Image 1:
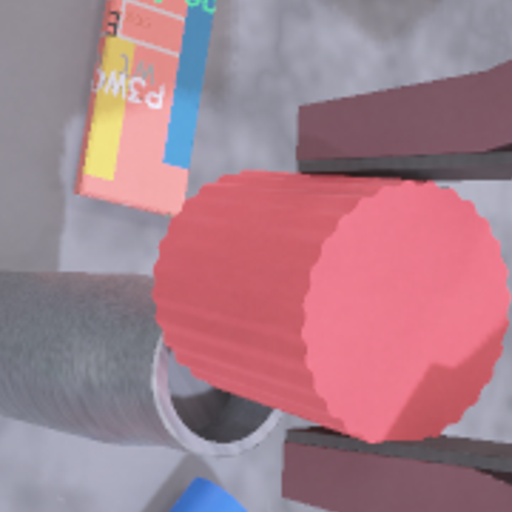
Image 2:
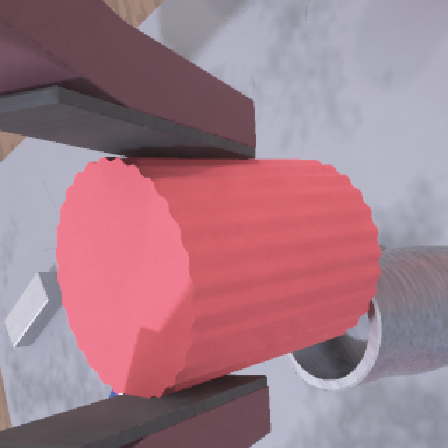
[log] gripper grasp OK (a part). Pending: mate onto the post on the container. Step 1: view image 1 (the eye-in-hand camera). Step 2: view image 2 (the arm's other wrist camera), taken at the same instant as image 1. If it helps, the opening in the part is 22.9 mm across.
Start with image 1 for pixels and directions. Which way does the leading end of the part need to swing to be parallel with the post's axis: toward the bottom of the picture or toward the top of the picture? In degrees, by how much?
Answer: down, 6°
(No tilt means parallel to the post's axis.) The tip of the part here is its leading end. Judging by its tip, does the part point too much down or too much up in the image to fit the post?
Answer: up
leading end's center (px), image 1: (249,280)
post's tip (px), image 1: (227,372)
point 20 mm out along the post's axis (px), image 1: (324,386)
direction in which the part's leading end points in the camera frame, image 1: [-0.53, -0.08, 0.85]
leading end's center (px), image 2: (308,251)
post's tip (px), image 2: (323,324)
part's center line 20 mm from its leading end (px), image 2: (201,268)
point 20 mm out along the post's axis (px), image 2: (226,341)
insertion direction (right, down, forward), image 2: [0.59, -0.05, 0.81]
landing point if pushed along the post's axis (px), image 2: (322,250)
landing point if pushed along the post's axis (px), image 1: (234,280)
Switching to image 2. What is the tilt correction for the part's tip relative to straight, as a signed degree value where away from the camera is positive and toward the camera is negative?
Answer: +2°
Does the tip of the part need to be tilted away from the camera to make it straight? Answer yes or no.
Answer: yes
